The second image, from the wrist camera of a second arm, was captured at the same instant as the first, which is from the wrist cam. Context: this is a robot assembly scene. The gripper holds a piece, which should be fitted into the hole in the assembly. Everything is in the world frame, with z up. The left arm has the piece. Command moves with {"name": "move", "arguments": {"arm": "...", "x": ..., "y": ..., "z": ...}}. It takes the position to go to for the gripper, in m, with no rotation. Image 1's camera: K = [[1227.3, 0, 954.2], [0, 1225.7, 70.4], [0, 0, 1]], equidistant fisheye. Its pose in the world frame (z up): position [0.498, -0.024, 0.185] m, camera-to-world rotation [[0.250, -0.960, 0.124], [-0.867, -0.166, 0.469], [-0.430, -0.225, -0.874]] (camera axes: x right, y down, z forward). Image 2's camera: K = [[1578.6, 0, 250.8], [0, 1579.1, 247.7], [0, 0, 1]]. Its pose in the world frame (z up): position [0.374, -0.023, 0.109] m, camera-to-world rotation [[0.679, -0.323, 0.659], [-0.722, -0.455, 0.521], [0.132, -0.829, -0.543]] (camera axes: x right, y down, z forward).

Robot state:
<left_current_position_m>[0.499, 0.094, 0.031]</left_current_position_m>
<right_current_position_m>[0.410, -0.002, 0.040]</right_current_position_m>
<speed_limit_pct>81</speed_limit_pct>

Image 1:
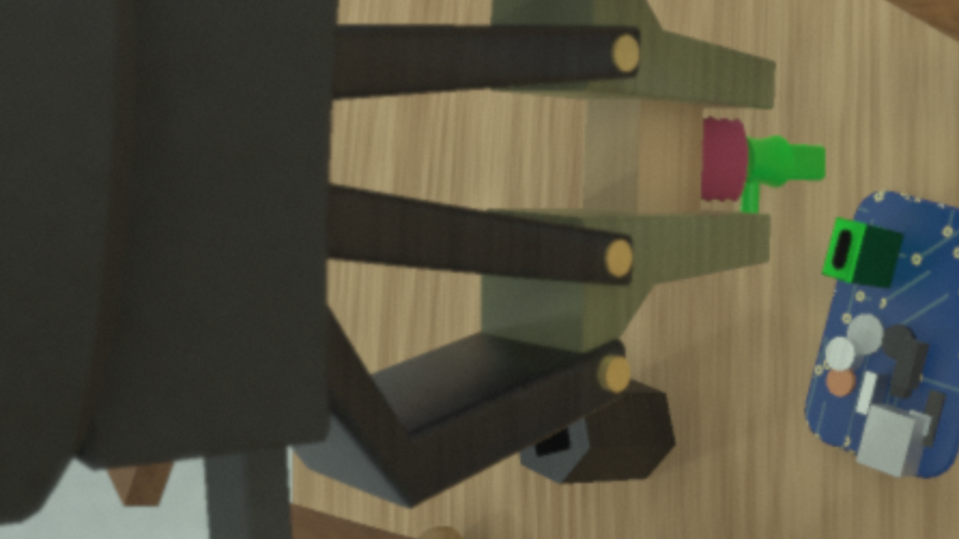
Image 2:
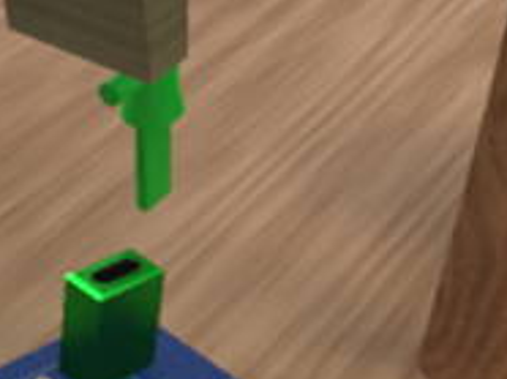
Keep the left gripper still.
{"name": "move", "arguments": {"arm": "left", "x": 0.499, "y": 0.094, "z": 0.031}}

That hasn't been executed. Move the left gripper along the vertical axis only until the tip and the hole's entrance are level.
{"name": "move", "arguments": {"arm": "left", "x": 0.499, "y": 0.094, "z": 0.030}}
